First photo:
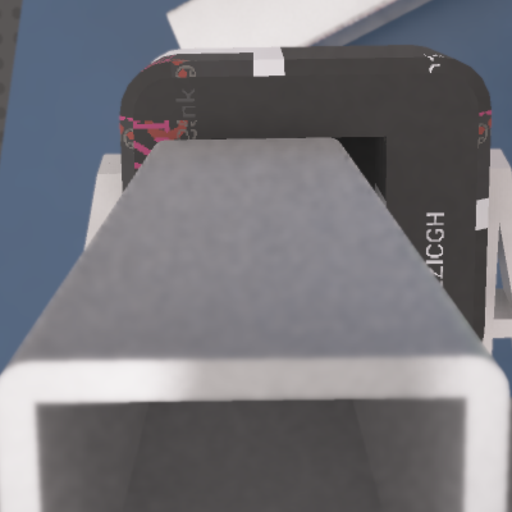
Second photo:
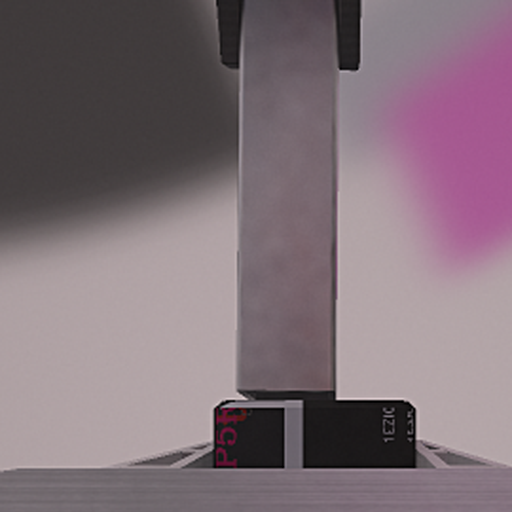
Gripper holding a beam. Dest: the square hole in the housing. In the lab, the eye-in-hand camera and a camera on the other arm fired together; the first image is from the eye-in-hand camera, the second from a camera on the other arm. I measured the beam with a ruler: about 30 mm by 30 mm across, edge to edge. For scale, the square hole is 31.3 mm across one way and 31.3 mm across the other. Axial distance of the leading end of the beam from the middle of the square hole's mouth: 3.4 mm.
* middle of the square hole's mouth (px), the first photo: [288, 235]
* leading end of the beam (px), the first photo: [248, 233]
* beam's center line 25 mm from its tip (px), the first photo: [248, 263]
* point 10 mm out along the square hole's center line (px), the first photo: [289, 247]
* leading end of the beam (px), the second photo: [289, 396]
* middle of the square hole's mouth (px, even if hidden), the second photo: [308, 406]
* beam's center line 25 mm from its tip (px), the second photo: [290, 319]
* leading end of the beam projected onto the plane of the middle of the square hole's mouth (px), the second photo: [289, 406]
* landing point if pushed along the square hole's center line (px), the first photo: [248, 229]
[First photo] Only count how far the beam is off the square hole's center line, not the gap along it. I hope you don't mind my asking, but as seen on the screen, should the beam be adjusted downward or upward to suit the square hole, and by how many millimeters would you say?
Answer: Downward, 0.9 mm
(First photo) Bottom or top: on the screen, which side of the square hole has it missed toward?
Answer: top
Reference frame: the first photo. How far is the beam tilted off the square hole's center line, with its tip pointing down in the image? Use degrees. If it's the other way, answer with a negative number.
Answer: 1
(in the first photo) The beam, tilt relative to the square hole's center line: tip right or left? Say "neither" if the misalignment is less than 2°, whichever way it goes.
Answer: neither
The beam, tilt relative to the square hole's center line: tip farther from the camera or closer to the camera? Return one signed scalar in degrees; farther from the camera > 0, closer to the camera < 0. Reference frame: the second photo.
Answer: -1
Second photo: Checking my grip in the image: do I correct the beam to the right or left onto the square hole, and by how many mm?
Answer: Right, 6.3 mm
